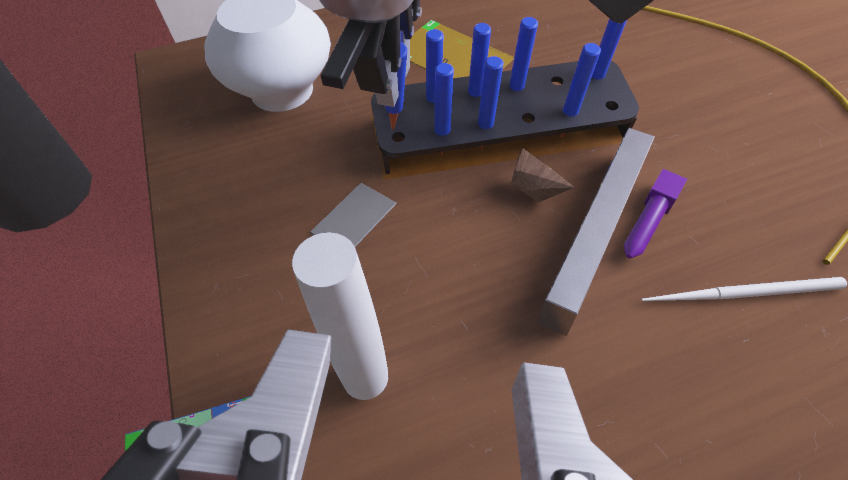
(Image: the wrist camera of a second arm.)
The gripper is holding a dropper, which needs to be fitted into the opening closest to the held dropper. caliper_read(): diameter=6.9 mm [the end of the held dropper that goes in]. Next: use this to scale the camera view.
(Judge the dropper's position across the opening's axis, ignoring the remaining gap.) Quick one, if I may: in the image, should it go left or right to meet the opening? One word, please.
right

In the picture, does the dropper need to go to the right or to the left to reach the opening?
It needs to go to the right.

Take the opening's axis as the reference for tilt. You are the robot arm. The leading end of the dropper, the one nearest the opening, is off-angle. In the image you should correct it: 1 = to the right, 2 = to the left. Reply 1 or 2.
1

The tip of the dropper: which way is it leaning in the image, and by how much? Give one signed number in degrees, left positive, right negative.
4.4°

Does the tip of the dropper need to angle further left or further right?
Further right

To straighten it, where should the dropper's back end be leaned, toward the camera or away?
It should be leaned away from the camera.

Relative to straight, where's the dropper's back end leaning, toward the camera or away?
It's leaning toward the camera.

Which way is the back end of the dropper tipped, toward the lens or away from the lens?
Toward the lens
